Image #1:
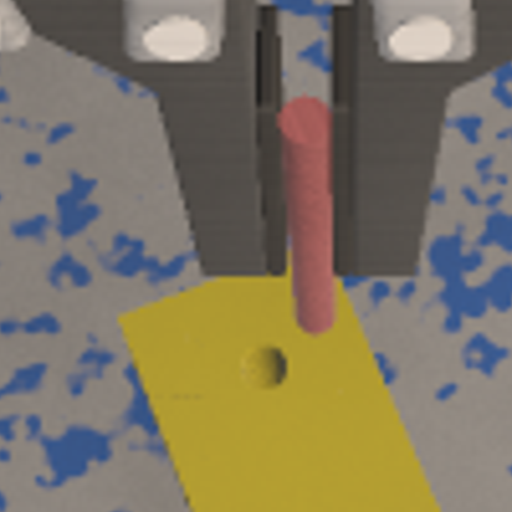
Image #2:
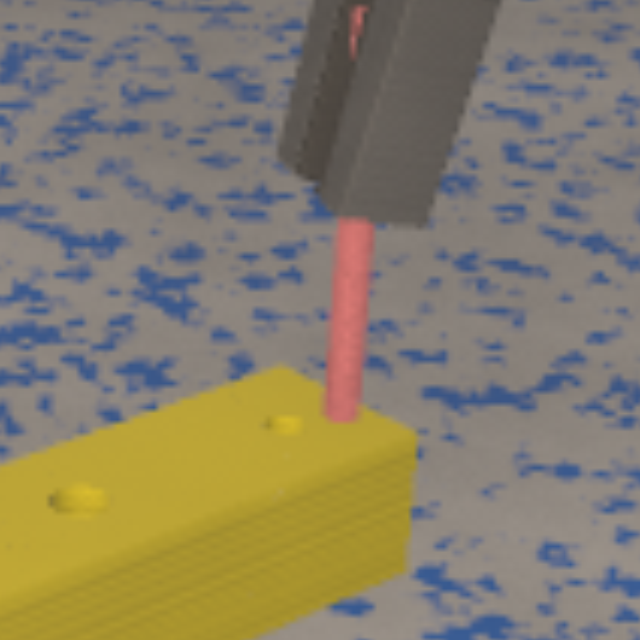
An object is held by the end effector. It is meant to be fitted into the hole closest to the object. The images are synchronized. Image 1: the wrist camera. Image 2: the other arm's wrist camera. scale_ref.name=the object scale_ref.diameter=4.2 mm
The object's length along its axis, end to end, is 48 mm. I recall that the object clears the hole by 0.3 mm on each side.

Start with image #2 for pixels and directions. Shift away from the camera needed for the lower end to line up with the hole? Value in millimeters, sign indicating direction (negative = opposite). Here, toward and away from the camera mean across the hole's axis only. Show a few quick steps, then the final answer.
Image #2: lower end at (341, 414), hole at (285, 424)
Image #1: lower end at (315, 314), hole at (263, 367)
Let g be the gap along the axis, d the offset away from image #2's camera, and s the offset to the right in image #2
s ≈ 6.3 mm
In image #2 it looks 1.5 mm out along the axis: 0.9 g + 0.44 d = 1.5
In image #1 it looks 5.9 mm across the axis (right is positive): -0.85 d + 0.53 s = 5.9
Solving: g = 3.1 mm, d = -3.0 mm
So: 3.0
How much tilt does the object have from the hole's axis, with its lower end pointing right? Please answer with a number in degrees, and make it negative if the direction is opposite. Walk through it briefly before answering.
Lower end at (341, 414)
20 mm back along its center line: (354, 251)
If it were straight, that would be at (353, 251)
The difference has a component of 1.0 px right
At about 9.09 px/mm, that's 1.0 / 9.09 = 0.1 mm
Its top leans asin(0.1 / 20) = 0° that way
So: 0
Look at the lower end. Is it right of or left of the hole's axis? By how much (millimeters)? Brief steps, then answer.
Lower end at (341, 414), hole at (285, 424)
Gap along the axis ≈ 3.2 mm
Pushed straight in, it lands at (339, 439)
Its miss has a component of 55.1 px right
Scale that way ≈ 8.75 px/mm
Offset = 55.1 / 8.75 = 6.3 mm
So: Right, 6.3 mm
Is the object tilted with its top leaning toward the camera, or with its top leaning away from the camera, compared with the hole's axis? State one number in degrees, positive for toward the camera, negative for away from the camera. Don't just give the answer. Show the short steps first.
If it were straight, the object would be seen about 64° from end-on
It's seen about 64° from end-on
Its top leans 64 - 64 = 0°
So: 0
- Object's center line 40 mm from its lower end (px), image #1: (306, 158)
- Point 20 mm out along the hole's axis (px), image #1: (254, 303)
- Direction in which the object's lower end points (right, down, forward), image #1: [0.00, 0.35, 0.94]
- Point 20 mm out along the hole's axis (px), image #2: (295, 264)
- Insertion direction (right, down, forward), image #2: [-0.08, 0.86, 0.51]
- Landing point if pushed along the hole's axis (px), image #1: (315, 325)
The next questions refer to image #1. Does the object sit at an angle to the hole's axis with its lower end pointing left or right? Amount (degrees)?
0°
